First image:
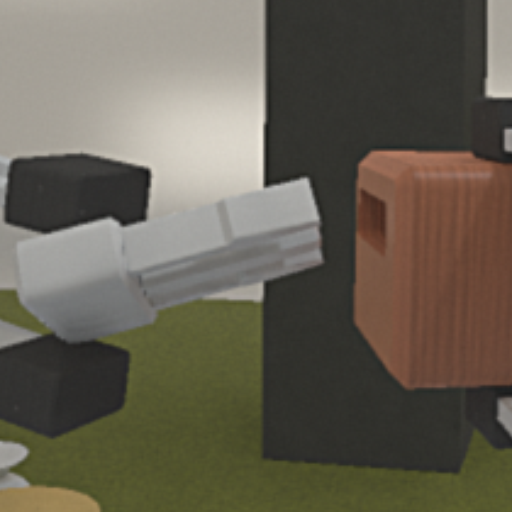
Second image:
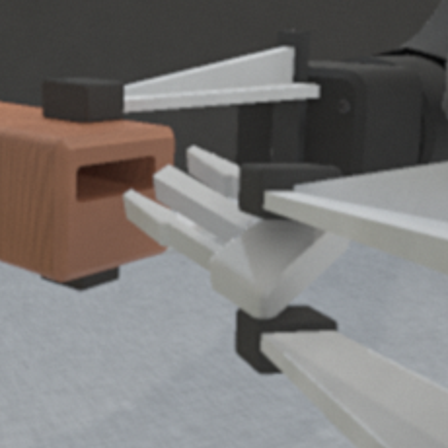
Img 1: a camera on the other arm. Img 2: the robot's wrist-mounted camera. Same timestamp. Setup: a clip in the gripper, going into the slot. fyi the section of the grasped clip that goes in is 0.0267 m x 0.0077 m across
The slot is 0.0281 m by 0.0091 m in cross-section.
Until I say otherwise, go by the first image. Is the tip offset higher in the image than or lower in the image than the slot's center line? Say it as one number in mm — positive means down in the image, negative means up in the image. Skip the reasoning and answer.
0.4

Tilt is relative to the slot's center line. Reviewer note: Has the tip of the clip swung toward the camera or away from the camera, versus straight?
The tip has swung 3° toward the camera.

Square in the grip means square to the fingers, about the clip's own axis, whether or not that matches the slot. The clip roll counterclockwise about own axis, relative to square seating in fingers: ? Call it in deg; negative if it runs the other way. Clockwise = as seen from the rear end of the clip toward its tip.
32

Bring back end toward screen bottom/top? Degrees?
Toward screen top, 15°

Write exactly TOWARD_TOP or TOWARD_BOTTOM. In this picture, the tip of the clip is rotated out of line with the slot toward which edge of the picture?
TOWARD_TOP

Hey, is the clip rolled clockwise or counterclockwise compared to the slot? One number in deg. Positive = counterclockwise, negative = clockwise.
27

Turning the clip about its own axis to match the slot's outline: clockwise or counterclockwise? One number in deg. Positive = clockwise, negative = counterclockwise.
27

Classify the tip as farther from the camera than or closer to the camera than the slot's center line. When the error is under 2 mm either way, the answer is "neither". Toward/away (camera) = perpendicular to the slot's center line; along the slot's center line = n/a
Closer

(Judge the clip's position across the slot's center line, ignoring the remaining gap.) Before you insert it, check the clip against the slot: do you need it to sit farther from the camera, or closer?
Farther
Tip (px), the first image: (315, 222)
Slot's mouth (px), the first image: (371, 220)
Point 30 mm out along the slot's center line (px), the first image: (197, 220)
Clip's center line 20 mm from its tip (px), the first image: (198, 255)
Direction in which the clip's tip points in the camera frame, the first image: [0.95, -0.25, 0.18]
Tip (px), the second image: (161, 181)
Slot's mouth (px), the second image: (117, 178)
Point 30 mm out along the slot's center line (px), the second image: (212, 197)
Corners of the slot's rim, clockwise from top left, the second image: (76, 166), (156, 154), (155, 188), (75, 204)
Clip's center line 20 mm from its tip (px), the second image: (221, 217)
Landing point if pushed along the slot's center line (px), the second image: (130, 175)
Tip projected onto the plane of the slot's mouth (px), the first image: (376, 222)

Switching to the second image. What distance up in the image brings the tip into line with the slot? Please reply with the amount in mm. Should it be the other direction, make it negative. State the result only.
-1.3

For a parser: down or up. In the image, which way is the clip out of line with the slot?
up
